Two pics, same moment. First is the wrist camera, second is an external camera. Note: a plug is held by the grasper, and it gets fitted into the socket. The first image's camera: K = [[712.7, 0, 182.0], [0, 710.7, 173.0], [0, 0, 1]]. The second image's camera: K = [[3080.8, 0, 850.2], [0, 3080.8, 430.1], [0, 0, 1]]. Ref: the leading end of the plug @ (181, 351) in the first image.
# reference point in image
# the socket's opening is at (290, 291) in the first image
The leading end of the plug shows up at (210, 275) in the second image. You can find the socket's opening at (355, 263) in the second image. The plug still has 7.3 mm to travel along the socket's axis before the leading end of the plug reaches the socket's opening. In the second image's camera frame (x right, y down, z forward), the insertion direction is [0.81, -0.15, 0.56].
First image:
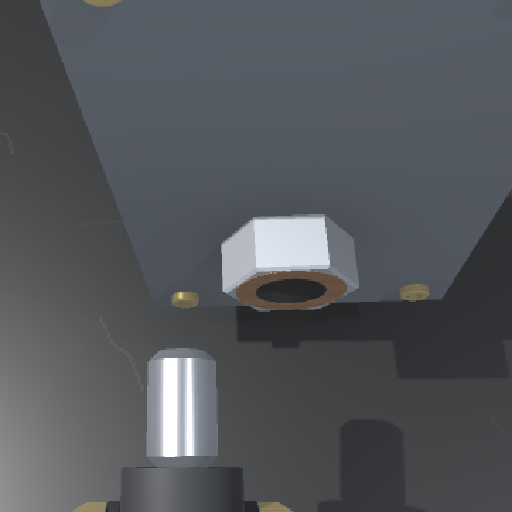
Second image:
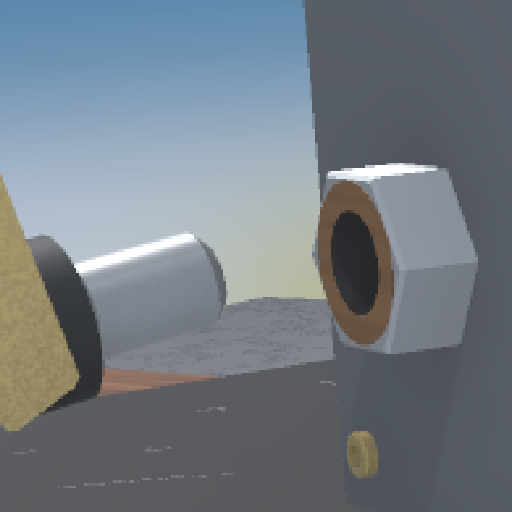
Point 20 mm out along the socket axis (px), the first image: (303, 451)
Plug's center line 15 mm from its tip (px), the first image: (182, 476)
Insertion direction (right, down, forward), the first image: [0.00, -0.87, 0.50]
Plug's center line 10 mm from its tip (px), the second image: (108, 305)
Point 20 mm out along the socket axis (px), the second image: (140, 292)
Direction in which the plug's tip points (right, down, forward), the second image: [0.80, -0.29, 0.52]
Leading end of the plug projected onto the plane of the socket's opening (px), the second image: (284, 265)
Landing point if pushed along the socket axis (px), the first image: (182, 298)
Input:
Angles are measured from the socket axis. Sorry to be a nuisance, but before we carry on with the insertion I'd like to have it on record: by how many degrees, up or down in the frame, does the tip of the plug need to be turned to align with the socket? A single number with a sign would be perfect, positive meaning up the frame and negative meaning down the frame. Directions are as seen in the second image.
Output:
-8°
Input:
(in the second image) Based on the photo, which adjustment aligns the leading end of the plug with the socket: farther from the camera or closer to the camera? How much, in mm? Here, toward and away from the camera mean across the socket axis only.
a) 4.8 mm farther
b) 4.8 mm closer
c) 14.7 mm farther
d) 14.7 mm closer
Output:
d
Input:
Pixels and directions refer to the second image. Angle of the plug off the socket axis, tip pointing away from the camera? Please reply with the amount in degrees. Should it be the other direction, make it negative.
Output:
-2
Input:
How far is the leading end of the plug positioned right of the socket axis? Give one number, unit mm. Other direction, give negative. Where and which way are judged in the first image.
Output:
-14.6
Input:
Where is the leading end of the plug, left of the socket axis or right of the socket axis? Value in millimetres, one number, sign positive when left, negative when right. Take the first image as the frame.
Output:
14.6
